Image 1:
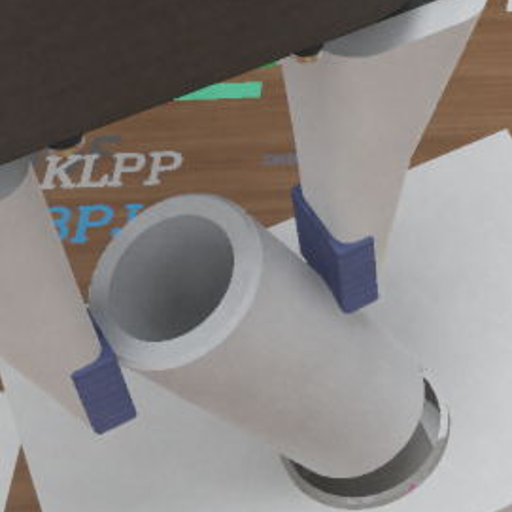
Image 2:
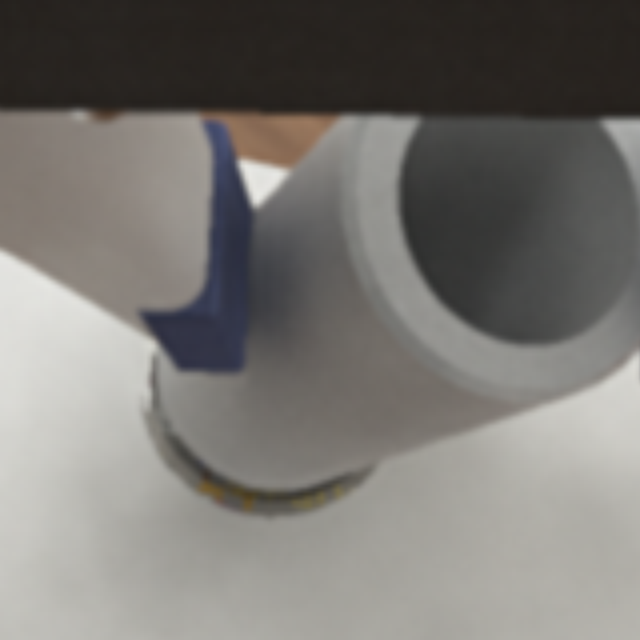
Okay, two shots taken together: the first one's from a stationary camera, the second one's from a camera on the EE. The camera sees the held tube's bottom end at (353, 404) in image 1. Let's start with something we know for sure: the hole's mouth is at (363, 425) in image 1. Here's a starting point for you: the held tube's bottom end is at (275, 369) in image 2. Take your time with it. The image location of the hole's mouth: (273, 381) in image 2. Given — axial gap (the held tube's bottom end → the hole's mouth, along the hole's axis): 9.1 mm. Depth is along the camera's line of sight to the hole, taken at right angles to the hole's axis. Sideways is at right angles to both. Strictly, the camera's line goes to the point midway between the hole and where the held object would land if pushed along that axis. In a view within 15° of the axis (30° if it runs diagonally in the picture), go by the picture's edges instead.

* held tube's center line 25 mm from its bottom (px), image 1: (296, 364)
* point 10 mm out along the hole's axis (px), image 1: (353, 404)
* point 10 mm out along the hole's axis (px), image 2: (275, 363)
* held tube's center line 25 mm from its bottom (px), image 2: (342, 326)
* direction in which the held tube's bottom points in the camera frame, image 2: [-0.34, 0.03, 0.94]
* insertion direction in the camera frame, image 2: [-0.07, 0.07, 0.99]
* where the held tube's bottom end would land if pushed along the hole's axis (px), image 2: (272, 385)
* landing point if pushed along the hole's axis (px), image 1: (362, 423)
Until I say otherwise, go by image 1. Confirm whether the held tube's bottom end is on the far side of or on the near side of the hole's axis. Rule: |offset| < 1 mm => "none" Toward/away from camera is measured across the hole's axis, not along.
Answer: none
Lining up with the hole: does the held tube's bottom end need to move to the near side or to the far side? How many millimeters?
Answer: 1 mm to the near side
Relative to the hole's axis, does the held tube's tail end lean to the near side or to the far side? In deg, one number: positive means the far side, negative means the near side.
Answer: -1.4
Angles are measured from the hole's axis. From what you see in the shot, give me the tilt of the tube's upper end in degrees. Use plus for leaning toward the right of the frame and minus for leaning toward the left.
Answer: -15.7°
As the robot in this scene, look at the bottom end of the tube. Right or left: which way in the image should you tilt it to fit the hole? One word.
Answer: left
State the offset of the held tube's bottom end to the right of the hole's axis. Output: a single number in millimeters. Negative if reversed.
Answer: 0
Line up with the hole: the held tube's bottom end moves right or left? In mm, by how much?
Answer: 0 mm
